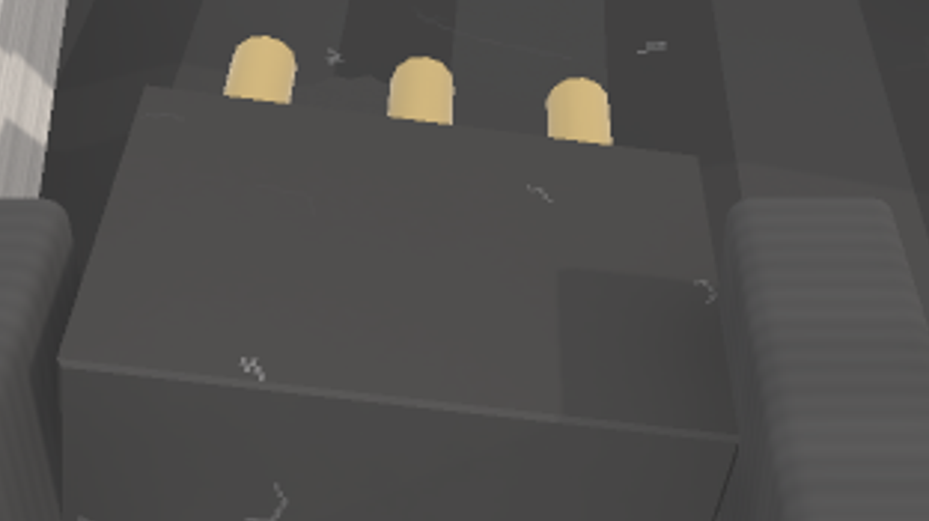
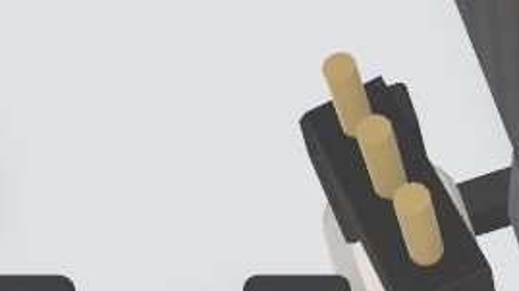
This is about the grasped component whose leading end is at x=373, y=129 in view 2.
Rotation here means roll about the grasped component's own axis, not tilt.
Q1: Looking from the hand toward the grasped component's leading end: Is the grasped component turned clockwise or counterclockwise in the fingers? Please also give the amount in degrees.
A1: clockwise, 9 degrees
